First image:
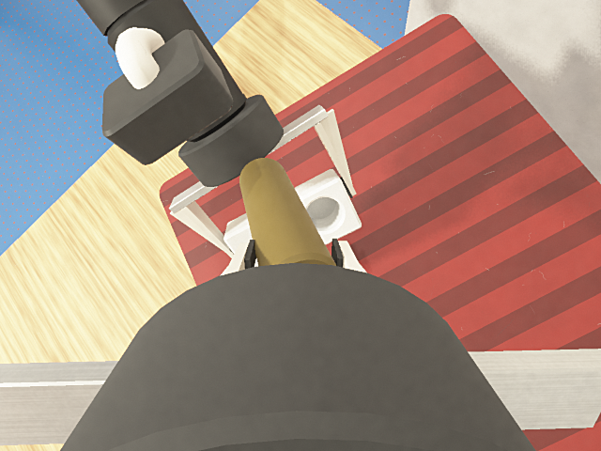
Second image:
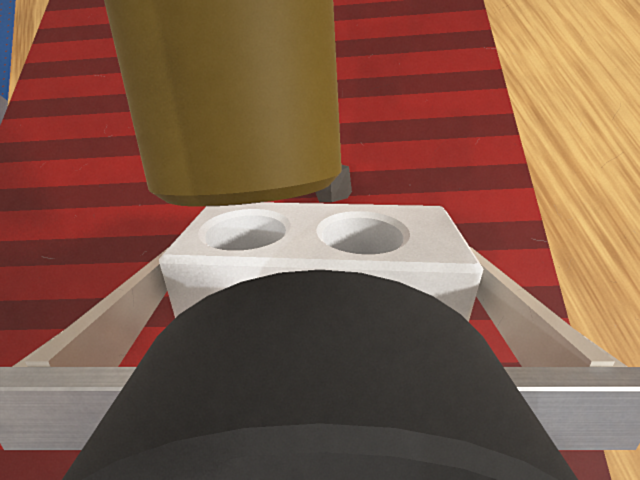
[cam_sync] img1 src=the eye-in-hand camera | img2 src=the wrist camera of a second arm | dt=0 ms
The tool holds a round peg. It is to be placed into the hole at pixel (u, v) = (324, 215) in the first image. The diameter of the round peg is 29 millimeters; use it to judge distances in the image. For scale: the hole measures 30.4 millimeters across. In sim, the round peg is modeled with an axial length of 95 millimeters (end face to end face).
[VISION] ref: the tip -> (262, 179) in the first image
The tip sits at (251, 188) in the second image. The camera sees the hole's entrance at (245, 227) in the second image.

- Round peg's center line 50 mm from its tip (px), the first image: (279, 221)
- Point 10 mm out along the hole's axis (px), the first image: (326, 221)
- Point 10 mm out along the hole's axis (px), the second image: (242, 202)
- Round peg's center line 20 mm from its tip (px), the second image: (231, 46)
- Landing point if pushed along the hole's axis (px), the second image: (270, 357)
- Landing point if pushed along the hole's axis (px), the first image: (262, 162)

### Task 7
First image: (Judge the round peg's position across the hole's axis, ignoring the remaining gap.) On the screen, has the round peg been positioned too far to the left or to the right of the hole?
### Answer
It has been positioned too far to the left.

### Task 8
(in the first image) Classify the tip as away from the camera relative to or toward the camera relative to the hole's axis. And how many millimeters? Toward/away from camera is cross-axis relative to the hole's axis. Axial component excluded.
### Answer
Toward, 55 mm

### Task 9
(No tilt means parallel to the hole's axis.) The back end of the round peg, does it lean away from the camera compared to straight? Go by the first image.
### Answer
Yes
